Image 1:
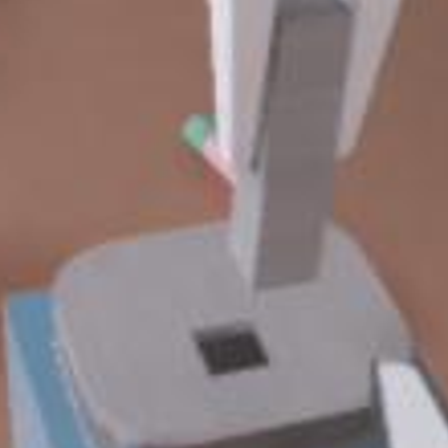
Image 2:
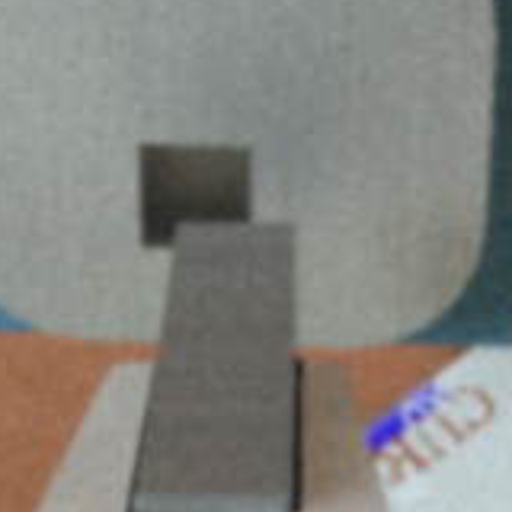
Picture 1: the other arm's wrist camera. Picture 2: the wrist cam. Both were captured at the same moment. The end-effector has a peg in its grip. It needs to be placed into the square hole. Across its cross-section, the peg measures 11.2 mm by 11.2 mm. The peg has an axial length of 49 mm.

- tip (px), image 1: (272, 267)
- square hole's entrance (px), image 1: (233, 347)
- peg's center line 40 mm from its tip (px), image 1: (298, 55)
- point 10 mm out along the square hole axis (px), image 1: (234, 302)
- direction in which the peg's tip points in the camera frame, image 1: [-0.07, 0.77, 0.63]
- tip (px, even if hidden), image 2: (238, 273)
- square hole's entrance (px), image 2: (195, 198)
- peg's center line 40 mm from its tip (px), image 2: (220, 496)
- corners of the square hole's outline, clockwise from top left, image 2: (138, 143), (251, 147), (251, 251), (140, 247)
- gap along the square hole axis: 16.7 mm
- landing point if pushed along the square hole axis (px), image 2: (251, 206)
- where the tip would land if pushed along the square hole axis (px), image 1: (267, 343)

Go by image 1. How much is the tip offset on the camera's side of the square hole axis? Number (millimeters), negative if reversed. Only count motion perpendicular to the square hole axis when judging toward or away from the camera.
-1.3

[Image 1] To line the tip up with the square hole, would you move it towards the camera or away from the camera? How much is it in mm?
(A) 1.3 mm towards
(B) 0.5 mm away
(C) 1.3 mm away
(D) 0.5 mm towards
A

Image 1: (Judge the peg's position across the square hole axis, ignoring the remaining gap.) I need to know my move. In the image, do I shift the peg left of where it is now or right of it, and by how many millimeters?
Left of it, 5.7 mm

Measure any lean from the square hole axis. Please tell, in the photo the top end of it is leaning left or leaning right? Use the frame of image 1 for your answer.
right
